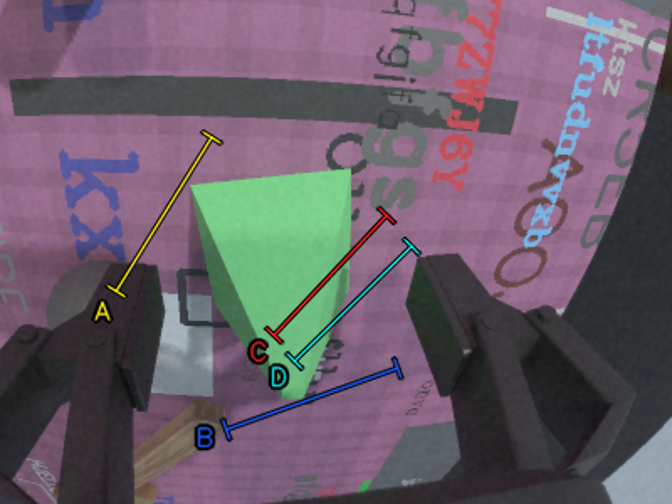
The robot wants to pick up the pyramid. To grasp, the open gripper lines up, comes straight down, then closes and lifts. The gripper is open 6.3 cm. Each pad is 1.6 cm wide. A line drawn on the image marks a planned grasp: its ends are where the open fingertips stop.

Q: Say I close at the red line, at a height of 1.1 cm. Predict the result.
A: It slips out as the fingers close.
